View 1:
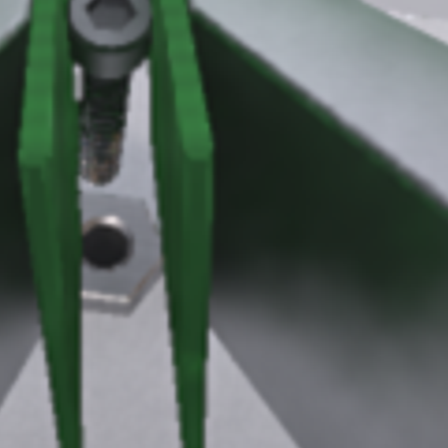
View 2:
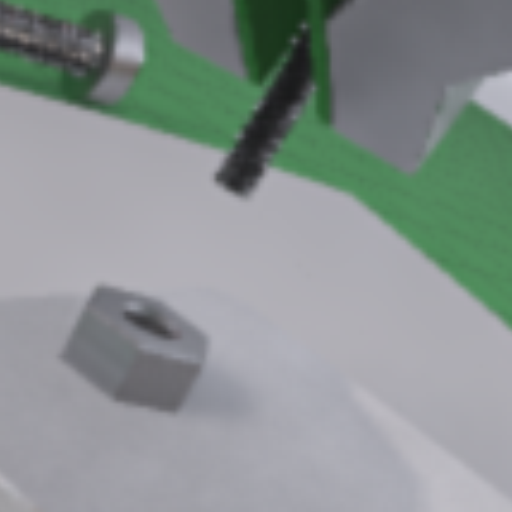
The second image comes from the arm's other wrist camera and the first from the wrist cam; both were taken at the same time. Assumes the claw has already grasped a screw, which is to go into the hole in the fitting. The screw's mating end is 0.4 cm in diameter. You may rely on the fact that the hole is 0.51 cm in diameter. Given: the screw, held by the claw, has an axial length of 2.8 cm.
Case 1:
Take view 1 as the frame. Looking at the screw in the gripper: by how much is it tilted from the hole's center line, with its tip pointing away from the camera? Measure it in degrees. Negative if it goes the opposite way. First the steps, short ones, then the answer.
Tip at (99, 167)
20 mm back along its center line: (106, 68)
If it were straight, that would be at (92, 57)
The difference has a component of 11.2 px nearer to the camera
At about 11.61 px/mm, that's 11.2 / 11.61 = 1.0 mm
Its tail end leans asin(1.0 / 20) = 3° that way, so its tip points further from the camera
Final answer: +3

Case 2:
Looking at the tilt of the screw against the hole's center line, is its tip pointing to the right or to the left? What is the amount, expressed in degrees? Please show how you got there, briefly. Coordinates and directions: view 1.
Tip at (99, 167)
20 mm back along its center line: (106, 68)
If it were straight, that would be at (92, 57)
The difference has a component of 12.9 px to the right
At about 13.44 px/mm, that's 12.9 / 13.44 = 1.0 mm
Its tail end leans asin(1.0 / 20) = 3° that way, so its tip points to the left
Final answer: 3° left

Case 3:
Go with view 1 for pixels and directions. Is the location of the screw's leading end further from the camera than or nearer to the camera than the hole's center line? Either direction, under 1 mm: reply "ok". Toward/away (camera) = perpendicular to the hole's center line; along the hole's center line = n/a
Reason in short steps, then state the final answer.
View 1: tip at (99, 167), hole at (104, 244)
View 2: tip at (231, 187), hole at (151, 320)
Let g be the gap along the axis, d the offset away from view 1's camera, and s the offset to the right in view 1
s ≈ 0.0 mm
In view 1 it looks 7.1 mm out along the axis: 0.34 g + 0.94 d = 7.1
In view 2 it looks 13.8 mm out along the axis: 0.94 g + 0.32 d - 0.1 s = 13.8
Solving: g = 13.8 mm, d = 2.6 mm
Final answer: further
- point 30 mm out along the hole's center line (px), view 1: (96, 112)
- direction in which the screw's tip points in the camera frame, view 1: [-0.07, 0.48, 0.88]
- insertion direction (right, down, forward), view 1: [-0.01, 0.52, 0.86]
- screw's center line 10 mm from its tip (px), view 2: (288, 93)
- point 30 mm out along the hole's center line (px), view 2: (313, 26)
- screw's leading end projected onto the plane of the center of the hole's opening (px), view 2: (162, 316)
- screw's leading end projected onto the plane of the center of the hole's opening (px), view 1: (102, 220)
